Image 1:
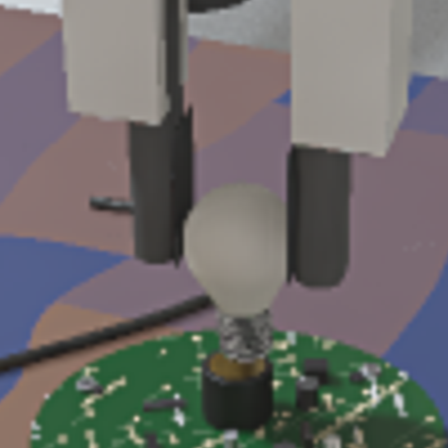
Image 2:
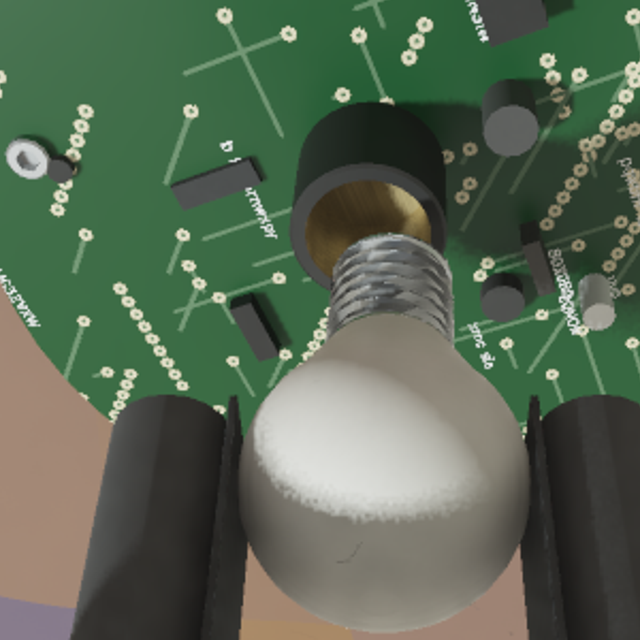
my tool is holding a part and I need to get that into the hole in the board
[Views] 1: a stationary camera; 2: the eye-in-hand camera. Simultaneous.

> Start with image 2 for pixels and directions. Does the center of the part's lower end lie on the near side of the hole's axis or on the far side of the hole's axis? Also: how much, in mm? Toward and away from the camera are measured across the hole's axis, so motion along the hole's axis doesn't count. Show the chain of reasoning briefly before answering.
Image 2: leading end at (392, 279), hole at (368, 237)
Image 1: leading end at (246, 347), hole at (237, 363)
Let g be the gap along the axis, d the offset away from image 2's camera, and s the offset to the right in image 2
s ≈ 2.9 mm
In image 2 it looks 4.5 mm out along the axis: 0.53 g + 0.85 d - 0.02 s = 4.5
In image 1 it looks 4.2 mm out along the axis: 0.86 g - 0.48 d - 0.16 s = 4.2
Solving: g = 6.2 mm, d = 1.5 mm
Answer: 1.5 mm to the far side

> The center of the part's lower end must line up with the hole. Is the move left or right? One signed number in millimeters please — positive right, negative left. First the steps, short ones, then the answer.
Leading end at (392, 279), hole at (368, 237)
Gap along the axis ≈ 6.2 mm
Pushed straight in, it lands at (393, 248)
Its miss has a component of 25.3 px right
Scale that way ≈ 8.63 px/mm
Offset = 25.3 / 8.63 = 2.9 mm
Answer: -2.9

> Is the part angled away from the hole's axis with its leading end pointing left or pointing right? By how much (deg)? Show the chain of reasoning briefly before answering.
Leading end at (392, 279)
30 mm back along its center line: (384, 478)
If it were straight, that would be at (387, 459)
The difference has a component of 1.5 px left
At about 10.41 px/mm, that's 1.5 / 10.41 = 0.1 mm
Its rear end leans asin(0.1 / 30) = 0° that way
Answer: 0°

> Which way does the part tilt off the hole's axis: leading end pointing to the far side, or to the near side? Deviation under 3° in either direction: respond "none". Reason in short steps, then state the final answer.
Leading end at (392, 279)
30 mm back along its center line: (384, 478)
If it were straight, that would be at (387, 459)
The difference has a component of 20.6 px to the far side
At about 7.64 px/mm, that's 20.6 / 7.64 = 2.7 mm
Its rear end leans asin(2.7 / 30) = 5° that way, so its leading end points to the near side
Answer: Near side
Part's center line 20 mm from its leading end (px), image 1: (242, 280)
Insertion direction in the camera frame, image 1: [0.00, 0.78, 0.63]
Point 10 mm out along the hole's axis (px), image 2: (365, 286)
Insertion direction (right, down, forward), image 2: [0.02, -0.71, 0.71]
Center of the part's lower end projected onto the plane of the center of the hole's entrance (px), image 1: (246, 368)
